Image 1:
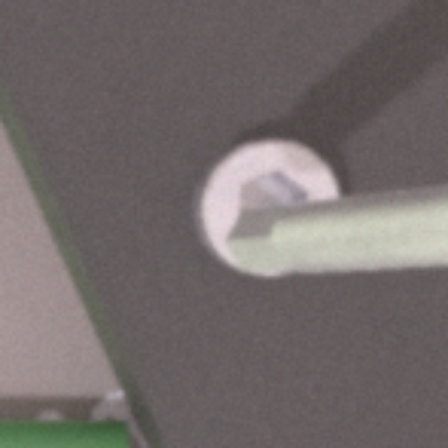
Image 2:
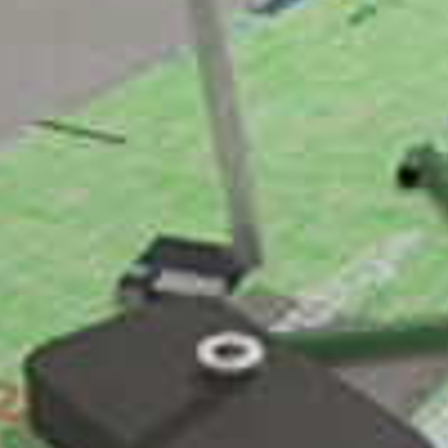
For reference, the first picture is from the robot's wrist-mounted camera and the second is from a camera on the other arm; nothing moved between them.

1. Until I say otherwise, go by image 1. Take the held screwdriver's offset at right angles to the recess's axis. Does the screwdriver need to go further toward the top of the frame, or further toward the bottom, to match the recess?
Further toward the top

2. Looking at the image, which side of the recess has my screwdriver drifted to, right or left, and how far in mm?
Left, 4.9 mm

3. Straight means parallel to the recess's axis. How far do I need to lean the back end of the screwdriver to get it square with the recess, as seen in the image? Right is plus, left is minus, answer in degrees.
-10°

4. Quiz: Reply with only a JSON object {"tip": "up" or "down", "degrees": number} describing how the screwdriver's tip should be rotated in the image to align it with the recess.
{"tip": "up", "degrees": 4}

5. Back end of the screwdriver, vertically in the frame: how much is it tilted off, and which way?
4°, up

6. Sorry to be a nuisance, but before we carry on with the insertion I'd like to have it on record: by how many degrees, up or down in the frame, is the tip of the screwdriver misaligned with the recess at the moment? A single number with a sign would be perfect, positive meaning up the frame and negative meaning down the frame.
-4°
